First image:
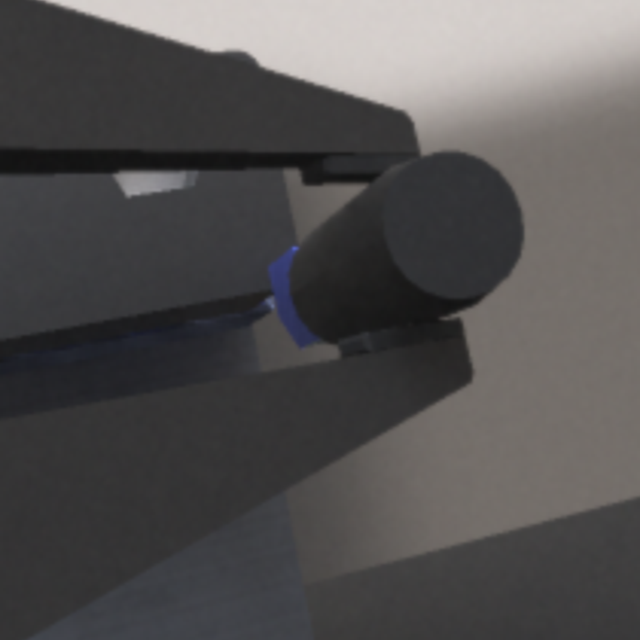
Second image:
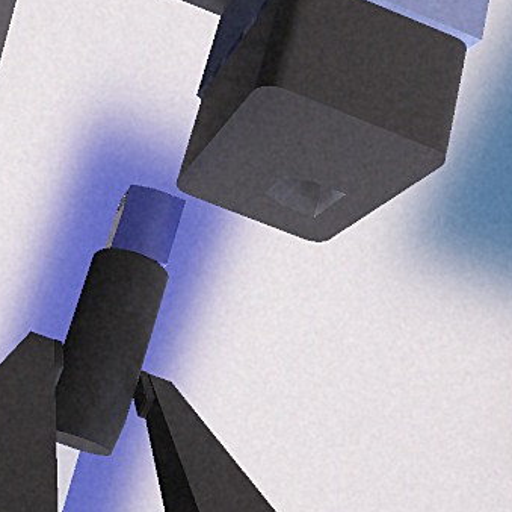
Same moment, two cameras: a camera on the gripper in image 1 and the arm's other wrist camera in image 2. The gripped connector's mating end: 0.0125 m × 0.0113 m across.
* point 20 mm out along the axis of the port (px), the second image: [278, 290]
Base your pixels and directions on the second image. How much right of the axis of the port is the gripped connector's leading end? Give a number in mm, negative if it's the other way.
-28
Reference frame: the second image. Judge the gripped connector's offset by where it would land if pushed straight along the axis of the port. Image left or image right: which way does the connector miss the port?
Image left
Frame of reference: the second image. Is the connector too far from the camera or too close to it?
Too far from the camera, by 11 mm.
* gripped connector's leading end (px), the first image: [321, 300]
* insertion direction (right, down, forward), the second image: [0.30, -0.90, 0.32]
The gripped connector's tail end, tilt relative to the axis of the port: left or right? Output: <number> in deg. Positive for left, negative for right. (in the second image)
0
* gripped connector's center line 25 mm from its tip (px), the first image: [374, 269]
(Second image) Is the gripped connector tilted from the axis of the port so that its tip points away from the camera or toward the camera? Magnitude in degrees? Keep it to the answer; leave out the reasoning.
1° away
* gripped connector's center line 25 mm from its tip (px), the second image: [116, 311]
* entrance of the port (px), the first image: [153, 149]
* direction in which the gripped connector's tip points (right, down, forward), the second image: [0.31, -0.89, 0.33]
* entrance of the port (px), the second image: [301, 195]
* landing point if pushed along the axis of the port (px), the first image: [314, 304]
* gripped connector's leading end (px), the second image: [151, 201]
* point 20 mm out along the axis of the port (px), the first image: [174, 106]
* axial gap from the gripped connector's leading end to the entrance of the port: 4 mm
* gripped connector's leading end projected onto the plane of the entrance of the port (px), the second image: [156, 183]
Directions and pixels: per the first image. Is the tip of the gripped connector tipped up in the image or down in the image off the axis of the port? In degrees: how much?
0°
